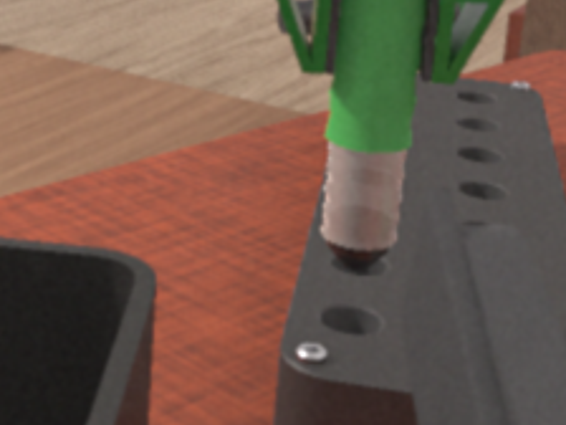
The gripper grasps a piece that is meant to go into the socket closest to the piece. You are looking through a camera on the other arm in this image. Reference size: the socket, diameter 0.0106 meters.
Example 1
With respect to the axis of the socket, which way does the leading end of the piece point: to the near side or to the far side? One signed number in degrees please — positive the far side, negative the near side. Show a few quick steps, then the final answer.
Leading end at (355, 264)
30 mm back along its center line: (372, 93)
If it were straight, that would be at (372, 93)
The difference has a component of 0.0 px to the near side
At about 1.78 px/mm, that's 0.0 / 1.78 = 0.0 mm
Its tail end leans asin(0.0 / 30) = 0° that way
Final answer: 0
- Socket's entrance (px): (351, 318)
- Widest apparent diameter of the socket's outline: 63 px
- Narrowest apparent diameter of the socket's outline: 28 px
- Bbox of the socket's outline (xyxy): [320, 304, 382, 333]
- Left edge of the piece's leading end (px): (341, 263)
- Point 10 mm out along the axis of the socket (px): (356, 264)
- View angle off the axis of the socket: 64°
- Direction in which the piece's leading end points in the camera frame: [-0.05, 0.96, 0.27]

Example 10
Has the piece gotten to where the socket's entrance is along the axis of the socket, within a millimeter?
No
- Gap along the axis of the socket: 10.7 mm
